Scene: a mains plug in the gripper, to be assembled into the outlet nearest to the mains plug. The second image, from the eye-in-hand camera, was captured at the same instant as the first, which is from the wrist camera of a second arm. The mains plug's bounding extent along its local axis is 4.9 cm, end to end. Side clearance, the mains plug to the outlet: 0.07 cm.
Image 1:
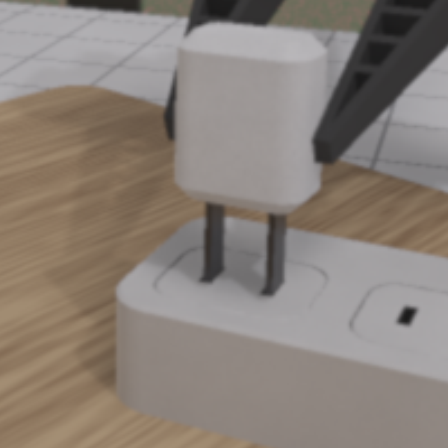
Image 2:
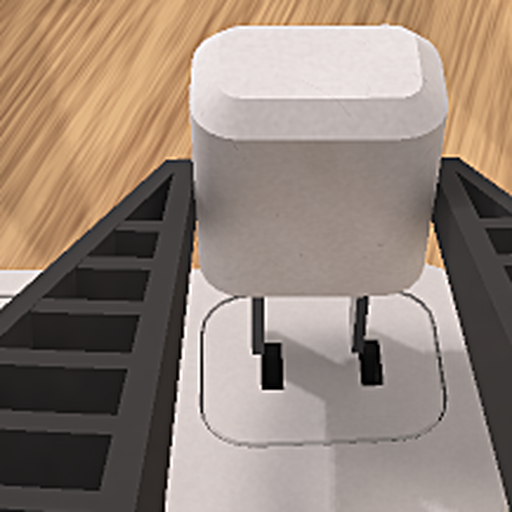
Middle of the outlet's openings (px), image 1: (241, 280)
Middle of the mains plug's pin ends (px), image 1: (243, 282)
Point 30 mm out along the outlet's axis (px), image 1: (247, 136)
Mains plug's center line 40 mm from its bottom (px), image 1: (251, 79)
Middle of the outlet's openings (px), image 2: (321, 364)
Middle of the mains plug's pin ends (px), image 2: (306, 335)
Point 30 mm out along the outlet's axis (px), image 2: (325, 207)
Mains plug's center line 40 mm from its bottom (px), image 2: (316, 122)
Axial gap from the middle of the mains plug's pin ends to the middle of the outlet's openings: 1.7 mm
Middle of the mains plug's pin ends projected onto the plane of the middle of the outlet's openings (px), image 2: (306, 343)
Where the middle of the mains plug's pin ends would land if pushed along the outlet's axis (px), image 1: (243, 290)

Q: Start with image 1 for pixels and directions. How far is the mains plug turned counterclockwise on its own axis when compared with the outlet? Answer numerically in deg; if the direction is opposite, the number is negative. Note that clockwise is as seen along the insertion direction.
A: -1

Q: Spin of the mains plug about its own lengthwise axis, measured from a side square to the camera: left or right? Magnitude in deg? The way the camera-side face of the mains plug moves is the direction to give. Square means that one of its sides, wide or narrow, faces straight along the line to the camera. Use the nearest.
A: Left, 22 degrees

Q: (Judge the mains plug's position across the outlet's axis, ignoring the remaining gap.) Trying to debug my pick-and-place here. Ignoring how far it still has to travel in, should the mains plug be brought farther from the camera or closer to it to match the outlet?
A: Farther

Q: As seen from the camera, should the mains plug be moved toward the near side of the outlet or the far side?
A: far

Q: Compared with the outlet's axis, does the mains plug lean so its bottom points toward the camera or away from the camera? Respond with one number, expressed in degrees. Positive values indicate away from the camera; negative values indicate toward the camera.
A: -3

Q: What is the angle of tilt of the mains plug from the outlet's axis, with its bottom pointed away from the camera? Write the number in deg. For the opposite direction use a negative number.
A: -3

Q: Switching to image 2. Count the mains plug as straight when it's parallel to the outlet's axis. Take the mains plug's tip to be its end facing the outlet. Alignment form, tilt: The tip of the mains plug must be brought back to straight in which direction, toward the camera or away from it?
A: The tip must be brought back 3° toward the camera.

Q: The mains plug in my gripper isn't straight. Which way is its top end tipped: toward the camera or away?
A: Toward the camera.
